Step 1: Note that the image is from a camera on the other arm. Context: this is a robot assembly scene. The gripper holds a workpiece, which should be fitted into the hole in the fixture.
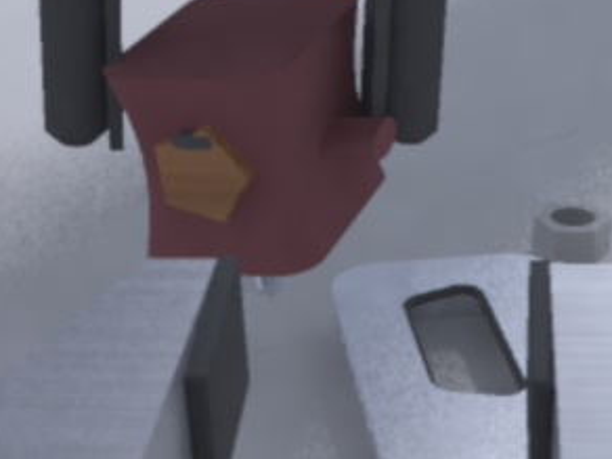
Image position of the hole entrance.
x=460, y=338

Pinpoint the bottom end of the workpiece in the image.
x=281, y=271

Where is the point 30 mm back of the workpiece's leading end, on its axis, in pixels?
x=246, y=84

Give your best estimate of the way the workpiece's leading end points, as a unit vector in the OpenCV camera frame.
[0.10, 0.88, 0.46]

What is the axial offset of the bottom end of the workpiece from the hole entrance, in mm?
13.2 mm

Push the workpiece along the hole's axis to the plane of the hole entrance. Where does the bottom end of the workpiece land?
x=284, y=348

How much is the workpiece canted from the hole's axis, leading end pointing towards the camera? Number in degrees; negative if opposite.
-1

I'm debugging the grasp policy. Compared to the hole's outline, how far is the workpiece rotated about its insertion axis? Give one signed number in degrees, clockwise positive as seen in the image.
28°

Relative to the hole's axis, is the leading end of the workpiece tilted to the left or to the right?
Right

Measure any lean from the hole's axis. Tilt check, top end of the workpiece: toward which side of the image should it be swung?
Right

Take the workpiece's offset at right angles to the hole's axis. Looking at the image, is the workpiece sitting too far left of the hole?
Yes

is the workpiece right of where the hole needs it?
no

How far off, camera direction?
2.4 mm too close to the camera.

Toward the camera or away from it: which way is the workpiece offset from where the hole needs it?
Toward
